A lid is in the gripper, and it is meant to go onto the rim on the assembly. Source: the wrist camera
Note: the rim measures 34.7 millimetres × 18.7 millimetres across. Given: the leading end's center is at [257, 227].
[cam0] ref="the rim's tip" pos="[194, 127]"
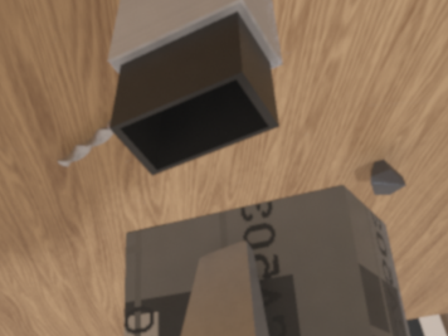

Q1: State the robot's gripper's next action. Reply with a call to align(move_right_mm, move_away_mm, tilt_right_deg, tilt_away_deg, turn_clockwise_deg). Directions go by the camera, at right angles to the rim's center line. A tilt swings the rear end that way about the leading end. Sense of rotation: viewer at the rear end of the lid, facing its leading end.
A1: align(-12.2, 5.6, -2, -20, 0)
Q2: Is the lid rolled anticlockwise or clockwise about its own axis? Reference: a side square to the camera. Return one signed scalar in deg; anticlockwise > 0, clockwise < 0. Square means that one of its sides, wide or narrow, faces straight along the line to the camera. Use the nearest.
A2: 23
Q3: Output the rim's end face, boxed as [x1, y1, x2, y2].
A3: [109, 71, 279, 176]
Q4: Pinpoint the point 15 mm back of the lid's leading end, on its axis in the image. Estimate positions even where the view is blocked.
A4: [266, 316]
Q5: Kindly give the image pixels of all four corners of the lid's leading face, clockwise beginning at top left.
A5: [125, 231], [343, 183], [385, 222], [193, 259]
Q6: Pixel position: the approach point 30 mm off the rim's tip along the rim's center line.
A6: [192, 238]
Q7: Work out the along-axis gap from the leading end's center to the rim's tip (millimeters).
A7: 31.9 mm
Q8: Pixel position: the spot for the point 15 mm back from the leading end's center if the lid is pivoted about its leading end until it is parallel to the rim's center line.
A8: [263, 304]
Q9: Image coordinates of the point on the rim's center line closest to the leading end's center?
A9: [192, 247]
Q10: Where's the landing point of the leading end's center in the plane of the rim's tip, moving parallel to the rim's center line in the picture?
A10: [247, 108]
